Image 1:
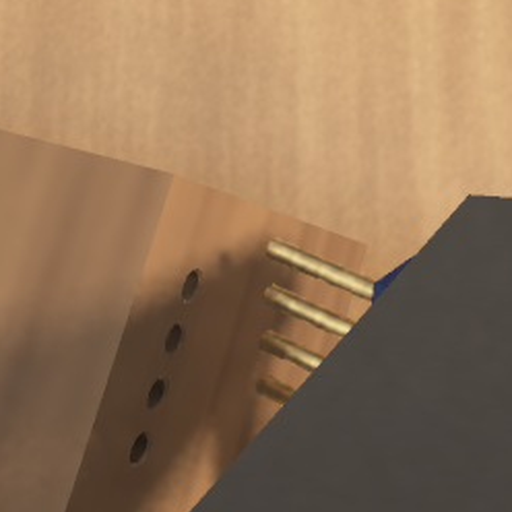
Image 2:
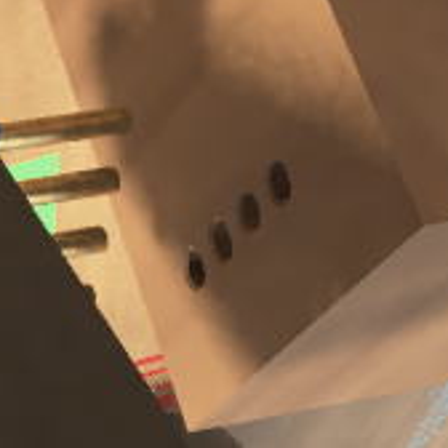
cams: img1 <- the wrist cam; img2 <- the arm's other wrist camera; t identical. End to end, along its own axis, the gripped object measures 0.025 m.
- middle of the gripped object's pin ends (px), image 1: (267, 317)
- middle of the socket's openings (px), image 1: (167, 366)
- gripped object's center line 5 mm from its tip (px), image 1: (329, 345)
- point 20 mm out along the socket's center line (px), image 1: (450, 452)
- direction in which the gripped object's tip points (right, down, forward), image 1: [-0.87, -0.28, 0.40]
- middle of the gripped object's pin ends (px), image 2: (106, 209)
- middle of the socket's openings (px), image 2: (233, 227)
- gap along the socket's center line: 4.0 mm
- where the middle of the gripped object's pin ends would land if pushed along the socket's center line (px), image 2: (174, 199)
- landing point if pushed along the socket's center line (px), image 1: (215, 302)
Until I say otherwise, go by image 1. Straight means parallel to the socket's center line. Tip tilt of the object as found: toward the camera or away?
As found, the tip is tilted 3° away from the camera.
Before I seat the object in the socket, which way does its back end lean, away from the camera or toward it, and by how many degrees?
Toward the camera, by 3 degrees.
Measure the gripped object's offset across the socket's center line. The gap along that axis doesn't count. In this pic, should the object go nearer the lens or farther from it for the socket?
Nearer
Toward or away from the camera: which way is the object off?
Away from the camera
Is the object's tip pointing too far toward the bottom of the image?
No
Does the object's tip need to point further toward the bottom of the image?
Yes
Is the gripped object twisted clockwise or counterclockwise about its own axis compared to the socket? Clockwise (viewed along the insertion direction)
counterclockwise
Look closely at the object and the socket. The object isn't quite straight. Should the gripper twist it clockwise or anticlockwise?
clockwise
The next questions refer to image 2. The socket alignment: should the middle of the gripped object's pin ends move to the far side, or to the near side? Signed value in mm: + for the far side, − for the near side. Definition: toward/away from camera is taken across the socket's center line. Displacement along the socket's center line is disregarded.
-5.5
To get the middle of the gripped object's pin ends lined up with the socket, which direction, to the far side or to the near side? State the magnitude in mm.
near side, 5.5 mm
